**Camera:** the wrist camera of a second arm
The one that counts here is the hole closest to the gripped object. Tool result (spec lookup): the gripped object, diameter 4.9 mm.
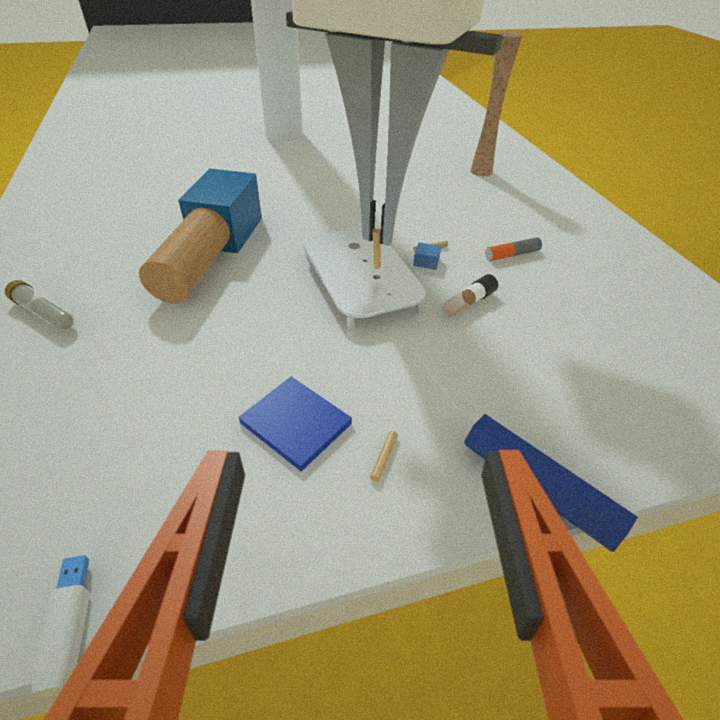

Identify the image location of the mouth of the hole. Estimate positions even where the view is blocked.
(376,276)
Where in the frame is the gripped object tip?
(377,266)
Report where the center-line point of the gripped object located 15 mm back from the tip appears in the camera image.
(376,247)
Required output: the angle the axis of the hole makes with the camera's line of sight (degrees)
54.6
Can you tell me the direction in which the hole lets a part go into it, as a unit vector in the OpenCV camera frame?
[-0.03, 0.71, 0.70]
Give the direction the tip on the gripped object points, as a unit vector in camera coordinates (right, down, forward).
[0.03, 0.68, 0.73]
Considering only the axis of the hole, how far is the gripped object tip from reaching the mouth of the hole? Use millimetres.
8 mm
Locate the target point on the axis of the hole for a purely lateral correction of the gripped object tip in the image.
(377,267)
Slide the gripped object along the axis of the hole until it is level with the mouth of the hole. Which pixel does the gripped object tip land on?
(376,276)
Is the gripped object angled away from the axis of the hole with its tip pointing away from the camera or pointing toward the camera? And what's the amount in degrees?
2.8 deg away
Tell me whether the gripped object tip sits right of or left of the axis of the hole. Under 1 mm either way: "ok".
ok
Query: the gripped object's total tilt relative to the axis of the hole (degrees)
4.4
